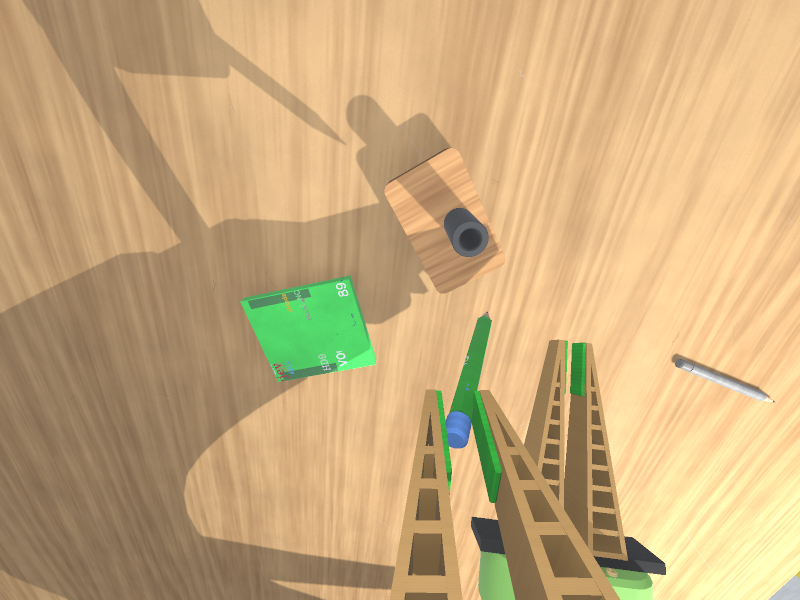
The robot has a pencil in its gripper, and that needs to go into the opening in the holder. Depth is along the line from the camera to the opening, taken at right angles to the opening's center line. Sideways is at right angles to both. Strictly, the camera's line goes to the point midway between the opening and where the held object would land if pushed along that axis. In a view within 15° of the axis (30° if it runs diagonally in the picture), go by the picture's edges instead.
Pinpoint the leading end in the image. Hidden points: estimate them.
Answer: (487, 312)

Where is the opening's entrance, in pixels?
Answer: (470, 239)

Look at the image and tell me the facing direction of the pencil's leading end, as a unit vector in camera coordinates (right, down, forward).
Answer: [0.33, -0.39, 0.86]

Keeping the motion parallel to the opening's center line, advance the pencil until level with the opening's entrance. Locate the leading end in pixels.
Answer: (479, 297)

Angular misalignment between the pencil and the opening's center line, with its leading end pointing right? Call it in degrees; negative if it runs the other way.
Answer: 16

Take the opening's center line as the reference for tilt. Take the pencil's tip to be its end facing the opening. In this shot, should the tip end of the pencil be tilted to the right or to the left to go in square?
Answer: It should be tilted to the left.

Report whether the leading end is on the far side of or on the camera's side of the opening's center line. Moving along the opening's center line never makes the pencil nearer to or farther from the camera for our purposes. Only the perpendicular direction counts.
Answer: Far side

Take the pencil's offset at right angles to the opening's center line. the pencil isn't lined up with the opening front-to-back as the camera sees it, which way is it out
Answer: back, away from the camera
